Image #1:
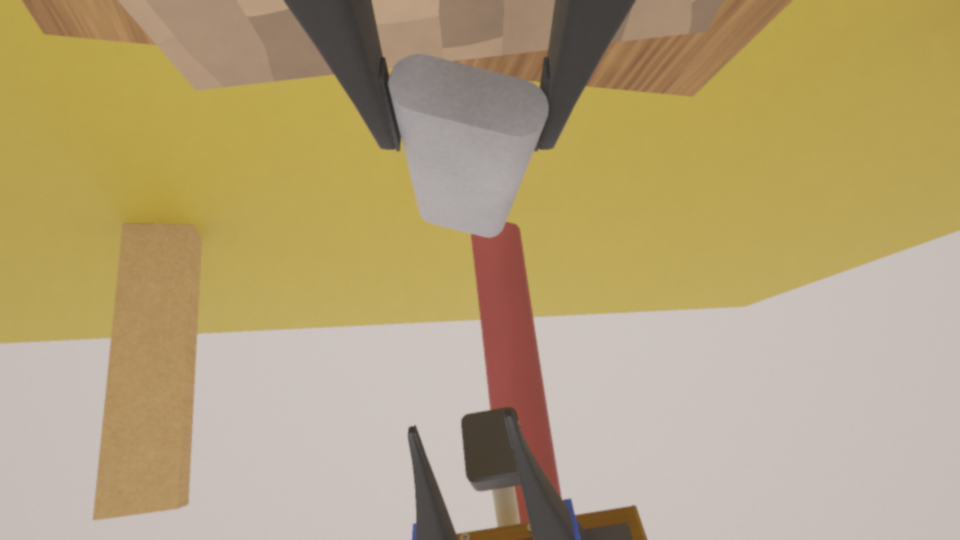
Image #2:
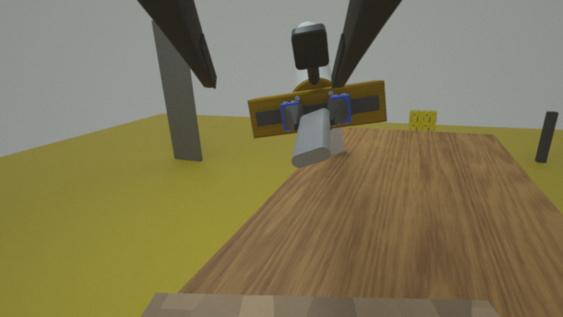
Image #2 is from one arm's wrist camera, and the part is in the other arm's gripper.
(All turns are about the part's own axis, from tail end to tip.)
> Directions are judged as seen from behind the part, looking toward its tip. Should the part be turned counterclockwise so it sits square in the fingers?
yes
